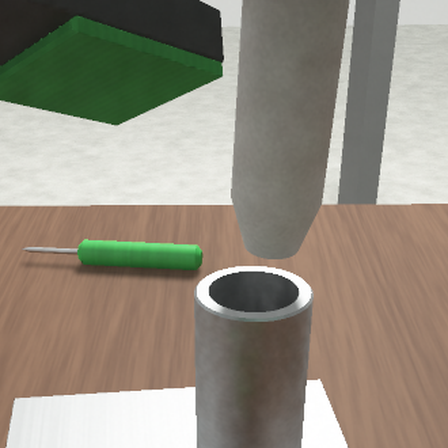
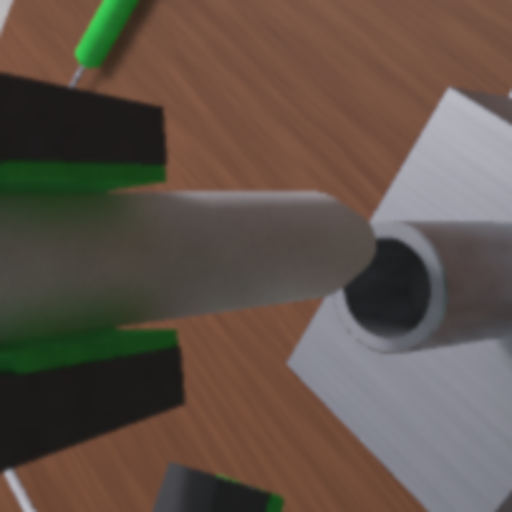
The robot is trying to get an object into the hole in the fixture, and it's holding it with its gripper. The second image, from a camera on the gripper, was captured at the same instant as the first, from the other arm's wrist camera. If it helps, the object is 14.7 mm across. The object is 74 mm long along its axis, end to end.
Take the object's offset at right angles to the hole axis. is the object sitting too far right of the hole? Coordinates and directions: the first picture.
yes
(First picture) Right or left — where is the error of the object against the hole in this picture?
Right
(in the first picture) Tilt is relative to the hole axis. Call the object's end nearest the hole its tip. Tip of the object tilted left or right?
Left
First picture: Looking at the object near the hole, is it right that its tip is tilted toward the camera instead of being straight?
No
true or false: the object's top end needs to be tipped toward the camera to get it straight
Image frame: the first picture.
false
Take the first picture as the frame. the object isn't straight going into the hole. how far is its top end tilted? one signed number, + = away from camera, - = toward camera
-5°
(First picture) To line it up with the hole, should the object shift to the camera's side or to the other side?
the camera's side
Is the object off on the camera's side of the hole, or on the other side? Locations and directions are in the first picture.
the other side
